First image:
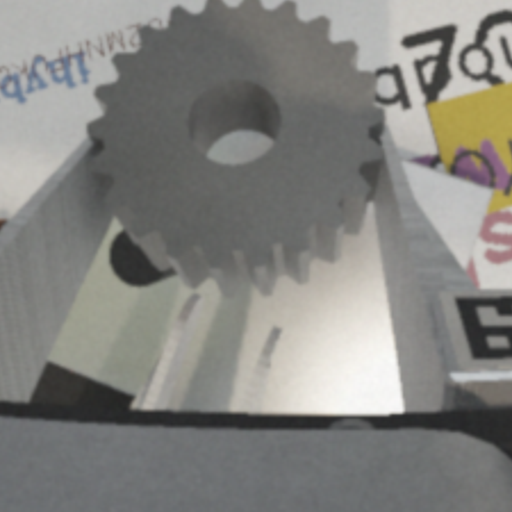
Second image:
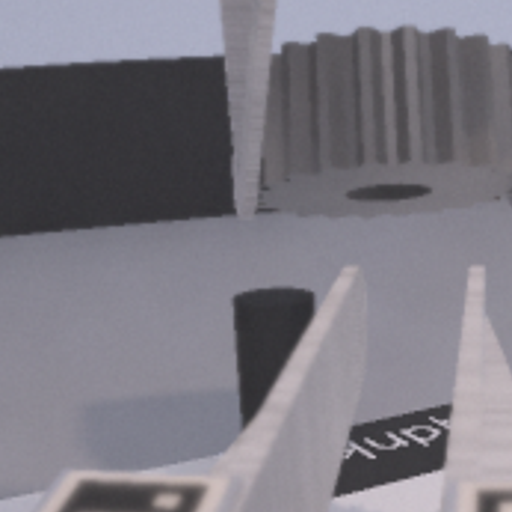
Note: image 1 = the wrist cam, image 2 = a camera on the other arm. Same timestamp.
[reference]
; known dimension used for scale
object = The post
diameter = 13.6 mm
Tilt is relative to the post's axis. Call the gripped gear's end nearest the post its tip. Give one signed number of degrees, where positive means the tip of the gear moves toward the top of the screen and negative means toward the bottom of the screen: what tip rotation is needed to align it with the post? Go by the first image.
18.3
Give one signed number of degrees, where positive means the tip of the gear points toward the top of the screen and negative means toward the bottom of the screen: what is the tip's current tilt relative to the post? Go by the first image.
-18.3
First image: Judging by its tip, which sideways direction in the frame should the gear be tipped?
Right
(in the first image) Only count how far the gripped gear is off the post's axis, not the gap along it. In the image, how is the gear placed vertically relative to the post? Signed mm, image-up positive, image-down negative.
+19 mm
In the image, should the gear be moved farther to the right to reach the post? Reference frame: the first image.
No
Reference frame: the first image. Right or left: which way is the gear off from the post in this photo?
It's off to the right.
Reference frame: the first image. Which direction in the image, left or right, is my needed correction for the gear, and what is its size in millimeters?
Left, 25 mm
